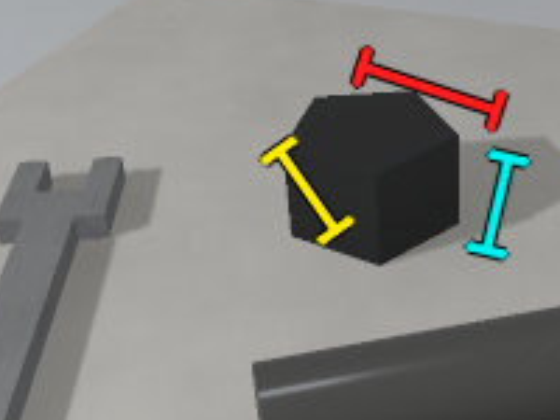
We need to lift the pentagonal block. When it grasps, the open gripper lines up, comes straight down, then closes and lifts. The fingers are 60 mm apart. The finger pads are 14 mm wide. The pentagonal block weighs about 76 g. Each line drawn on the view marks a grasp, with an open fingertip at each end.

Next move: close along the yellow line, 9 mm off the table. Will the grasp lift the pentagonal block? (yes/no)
no
